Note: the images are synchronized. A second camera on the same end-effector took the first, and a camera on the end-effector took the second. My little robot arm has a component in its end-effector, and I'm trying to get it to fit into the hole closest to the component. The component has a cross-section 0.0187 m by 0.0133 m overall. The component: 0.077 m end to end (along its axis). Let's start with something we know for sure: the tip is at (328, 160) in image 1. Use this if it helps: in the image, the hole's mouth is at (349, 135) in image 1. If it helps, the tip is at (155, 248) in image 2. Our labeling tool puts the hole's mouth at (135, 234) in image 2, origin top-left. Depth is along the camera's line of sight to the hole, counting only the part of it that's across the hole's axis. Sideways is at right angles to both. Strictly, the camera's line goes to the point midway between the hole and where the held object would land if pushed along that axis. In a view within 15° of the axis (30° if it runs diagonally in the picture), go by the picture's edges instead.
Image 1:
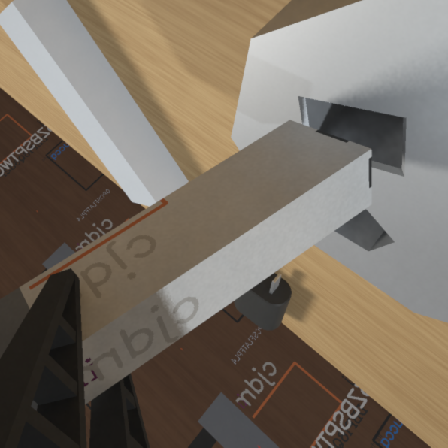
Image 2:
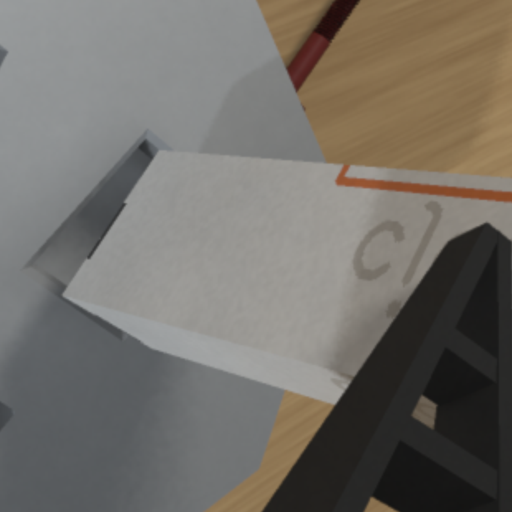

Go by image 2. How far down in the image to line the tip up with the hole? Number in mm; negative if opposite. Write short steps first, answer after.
Tip at (155, 248), hole at (135, 234)
Gap along the axis ≈ 8.0 mm
Pushed straight in, it lands at (134, 235)
Its miss has a component of 1.6 px down in the image
Scale that way ≈ 8.75 px/mm
Offset = 1.6 / 8.75 = 0.2 mm
So: -0.2
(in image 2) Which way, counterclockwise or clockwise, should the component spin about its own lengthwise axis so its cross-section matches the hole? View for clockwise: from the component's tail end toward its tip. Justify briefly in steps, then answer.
Across its tip, its midline runs from (108, 322) to (199, 180)
Matched to the hole, that would run from (104, 320) to (202, 182)
So it's rolled about 4° counterclockwise
So: clockwise
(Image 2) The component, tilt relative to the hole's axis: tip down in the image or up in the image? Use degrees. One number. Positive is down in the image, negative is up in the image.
10
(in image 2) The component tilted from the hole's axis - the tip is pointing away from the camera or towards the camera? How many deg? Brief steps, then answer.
Tip at (155, 248)
30 mm back along its center line: (320, 280)
If it were straight, that would be at (259, 312)
The difference has a component of 38.1 px away from the camera
At about 9.07 px/mm, that's 38.1 / 9.07 = 4.2 mm
Its tail end leans asin(4.2 / 30) = 8° that way, so its tip points towards the camera
So: 8 degrees towards
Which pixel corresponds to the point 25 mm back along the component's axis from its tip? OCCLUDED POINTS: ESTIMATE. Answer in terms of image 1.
(232, 223)
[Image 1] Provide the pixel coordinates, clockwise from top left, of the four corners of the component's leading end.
(289, 119), (371, 148), (371, 204), (295, 169)
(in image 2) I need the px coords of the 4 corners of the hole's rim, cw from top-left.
(148, 139), (227, 204), (122, 330), (32, 268)
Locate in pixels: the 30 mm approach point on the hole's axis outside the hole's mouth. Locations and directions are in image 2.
(228, 290)
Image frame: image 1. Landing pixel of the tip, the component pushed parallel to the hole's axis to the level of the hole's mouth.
(350, 135)
